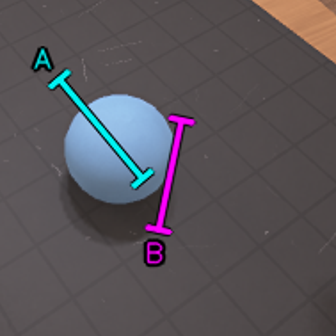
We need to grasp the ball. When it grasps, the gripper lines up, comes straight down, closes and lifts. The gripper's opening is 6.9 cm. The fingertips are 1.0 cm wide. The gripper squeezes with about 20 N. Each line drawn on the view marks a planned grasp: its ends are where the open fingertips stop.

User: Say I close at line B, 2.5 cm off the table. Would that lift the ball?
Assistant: No
